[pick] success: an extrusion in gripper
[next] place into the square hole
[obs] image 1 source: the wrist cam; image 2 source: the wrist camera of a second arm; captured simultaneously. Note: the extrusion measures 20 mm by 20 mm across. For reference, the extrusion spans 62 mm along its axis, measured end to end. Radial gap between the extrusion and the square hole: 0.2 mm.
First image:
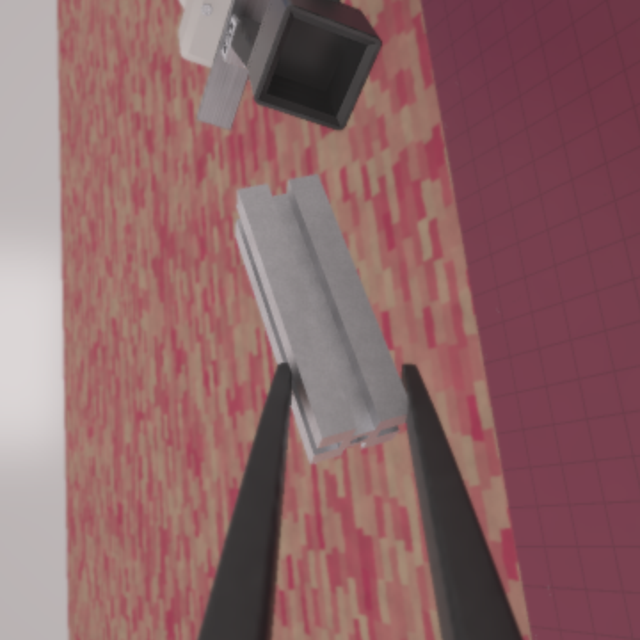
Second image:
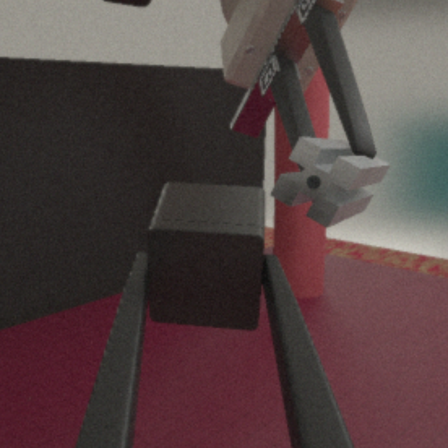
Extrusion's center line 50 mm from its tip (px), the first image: (340, 387)
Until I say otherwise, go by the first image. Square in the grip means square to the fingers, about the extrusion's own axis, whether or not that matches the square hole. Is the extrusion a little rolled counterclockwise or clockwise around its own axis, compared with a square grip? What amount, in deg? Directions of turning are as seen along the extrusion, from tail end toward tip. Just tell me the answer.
Clockwise, 8°
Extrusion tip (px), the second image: (313, 182)
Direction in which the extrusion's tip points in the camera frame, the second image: [-0.46, 0.05, -0.89]
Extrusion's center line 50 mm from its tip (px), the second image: (347, 176)
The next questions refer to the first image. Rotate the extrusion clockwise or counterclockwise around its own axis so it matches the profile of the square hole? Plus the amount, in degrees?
Clockwise, 21°
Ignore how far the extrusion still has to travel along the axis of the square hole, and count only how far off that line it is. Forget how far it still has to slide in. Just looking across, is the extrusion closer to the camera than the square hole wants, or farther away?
farther away
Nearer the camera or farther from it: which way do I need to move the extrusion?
Nearer the camera.
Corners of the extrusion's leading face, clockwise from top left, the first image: (237, 189), (317, 173), (308, 220), (235, 235)
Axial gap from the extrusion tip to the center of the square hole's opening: 25.1 mm
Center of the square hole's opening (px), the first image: (317, 72)
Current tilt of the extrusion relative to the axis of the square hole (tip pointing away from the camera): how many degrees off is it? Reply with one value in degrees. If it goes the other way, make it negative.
-28
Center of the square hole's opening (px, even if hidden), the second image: (212, 228)
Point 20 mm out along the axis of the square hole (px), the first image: (329, 101)
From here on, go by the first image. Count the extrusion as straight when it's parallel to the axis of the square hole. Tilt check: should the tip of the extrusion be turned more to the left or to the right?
right
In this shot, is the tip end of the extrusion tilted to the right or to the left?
It's tilted to the left.
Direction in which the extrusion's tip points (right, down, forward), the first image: [-0.31, -0.86, 0.41]
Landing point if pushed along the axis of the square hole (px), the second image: (319, 222)
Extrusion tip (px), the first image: (275, 205)
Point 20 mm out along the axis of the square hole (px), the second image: (218, 196)
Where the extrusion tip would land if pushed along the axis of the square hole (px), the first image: (266, 160)
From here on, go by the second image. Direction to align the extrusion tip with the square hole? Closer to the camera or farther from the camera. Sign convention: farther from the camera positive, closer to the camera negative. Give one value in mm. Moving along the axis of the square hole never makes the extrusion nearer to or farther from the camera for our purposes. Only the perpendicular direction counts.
+2.8
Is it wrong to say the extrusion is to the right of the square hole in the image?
No
